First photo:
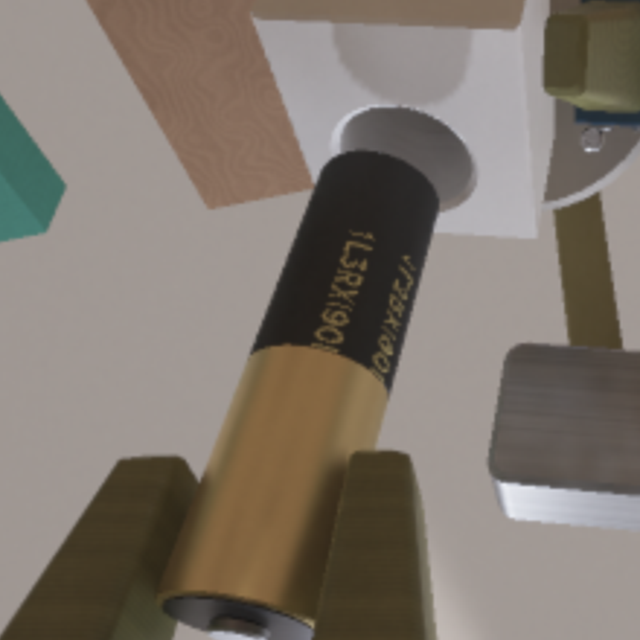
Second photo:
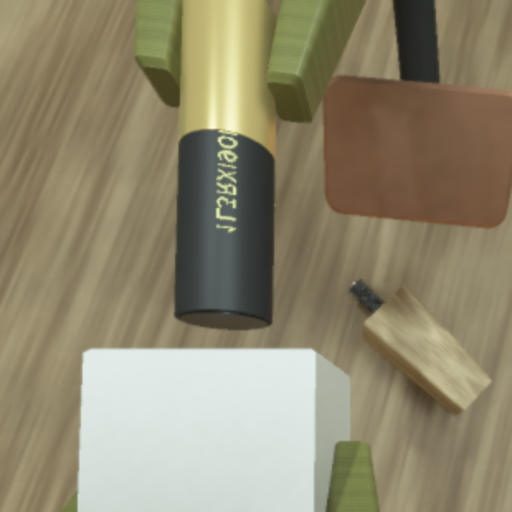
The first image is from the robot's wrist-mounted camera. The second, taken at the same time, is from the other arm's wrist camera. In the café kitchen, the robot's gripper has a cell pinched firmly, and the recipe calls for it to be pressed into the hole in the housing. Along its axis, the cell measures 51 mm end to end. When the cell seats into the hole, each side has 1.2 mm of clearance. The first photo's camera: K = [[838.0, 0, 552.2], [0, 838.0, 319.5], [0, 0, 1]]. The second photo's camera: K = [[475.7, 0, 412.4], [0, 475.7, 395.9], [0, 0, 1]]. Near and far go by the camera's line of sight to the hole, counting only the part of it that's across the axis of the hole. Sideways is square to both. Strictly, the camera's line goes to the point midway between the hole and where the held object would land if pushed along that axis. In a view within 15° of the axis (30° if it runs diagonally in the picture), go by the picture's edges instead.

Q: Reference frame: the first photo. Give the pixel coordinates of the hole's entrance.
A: (404, 163)
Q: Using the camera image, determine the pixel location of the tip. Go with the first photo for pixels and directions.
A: (380, 193)
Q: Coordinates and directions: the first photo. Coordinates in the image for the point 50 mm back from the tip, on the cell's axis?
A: (240, 623)
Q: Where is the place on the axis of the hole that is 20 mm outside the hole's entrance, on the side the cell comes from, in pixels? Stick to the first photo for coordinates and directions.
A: (365, 291)
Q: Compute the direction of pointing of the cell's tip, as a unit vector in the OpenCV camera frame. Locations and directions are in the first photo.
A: [0.12, -0.81, 0.58]
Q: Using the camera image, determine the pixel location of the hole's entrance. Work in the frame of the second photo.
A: (229, 362)
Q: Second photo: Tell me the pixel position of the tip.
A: (225, 322)
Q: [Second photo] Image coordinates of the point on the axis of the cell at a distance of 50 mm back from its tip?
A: (231, 15)
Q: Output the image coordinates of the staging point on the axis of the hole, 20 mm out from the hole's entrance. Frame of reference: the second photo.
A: (232, 233)
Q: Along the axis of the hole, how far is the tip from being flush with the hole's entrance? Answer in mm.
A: 6.4 mm
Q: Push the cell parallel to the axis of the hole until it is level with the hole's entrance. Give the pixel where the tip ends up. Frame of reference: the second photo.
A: (224, 363)
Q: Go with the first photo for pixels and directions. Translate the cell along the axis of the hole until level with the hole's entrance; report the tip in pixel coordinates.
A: (392, 155)
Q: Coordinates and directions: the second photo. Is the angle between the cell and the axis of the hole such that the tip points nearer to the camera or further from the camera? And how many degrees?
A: 0.0°
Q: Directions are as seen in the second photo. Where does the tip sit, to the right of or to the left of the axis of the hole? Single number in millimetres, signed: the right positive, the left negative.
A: -0.8
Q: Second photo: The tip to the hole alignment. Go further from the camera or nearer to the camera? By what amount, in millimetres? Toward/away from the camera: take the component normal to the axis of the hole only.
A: nearer, 1.6 mm
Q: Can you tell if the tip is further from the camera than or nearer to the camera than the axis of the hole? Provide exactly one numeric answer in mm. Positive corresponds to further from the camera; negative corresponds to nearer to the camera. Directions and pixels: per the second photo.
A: 1.6
